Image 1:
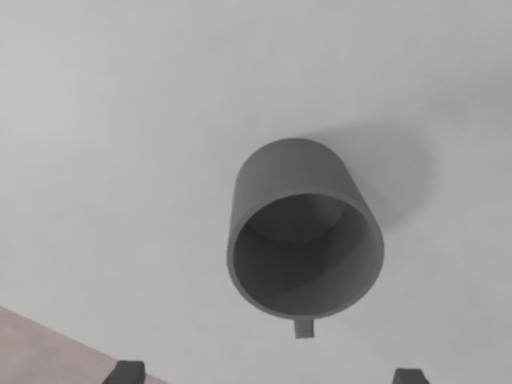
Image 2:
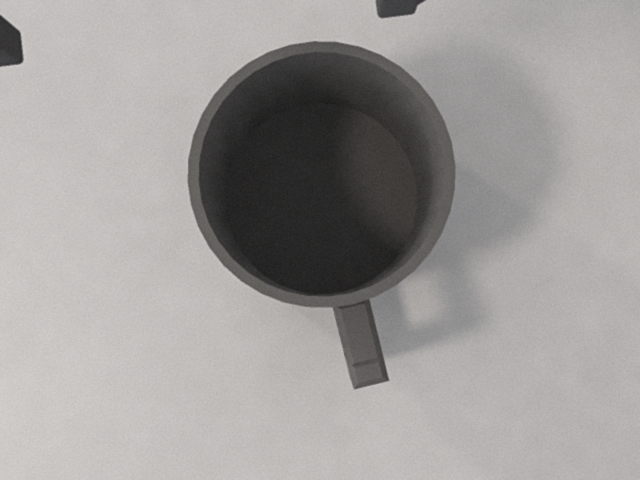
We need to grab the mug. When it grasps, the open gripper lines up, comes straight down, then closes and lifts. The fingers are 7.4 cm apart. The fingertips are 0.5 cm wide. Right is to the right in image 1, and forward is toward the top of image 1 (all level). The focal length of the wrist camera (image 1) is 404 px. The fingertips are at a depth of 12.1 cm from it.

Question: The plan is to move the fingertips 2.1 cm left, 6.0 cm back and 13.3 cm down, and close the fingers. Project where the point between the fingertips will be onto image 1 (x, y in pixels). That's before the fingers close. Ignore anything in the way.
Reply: (230, 273)

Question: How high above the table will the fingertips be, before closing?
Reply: 4.4 cm

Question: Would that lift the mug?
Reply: No

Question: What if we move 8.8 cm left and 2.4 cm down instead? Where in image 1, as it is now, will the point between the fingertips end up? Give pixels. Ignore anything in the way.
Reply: (19, 316)

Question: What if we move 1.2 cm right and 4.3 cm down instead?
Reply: (298, 283)

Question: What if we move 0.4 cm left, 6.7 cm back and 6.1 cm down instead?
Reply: (256, 368)

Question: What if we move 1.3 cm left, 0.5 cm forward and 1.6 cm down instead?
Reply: (229, 321)

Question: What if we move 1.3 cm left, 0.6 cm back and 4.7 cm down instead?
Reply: (233, 288)

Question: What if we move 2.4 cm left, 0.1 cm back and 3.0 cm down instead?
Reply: (202, 307)
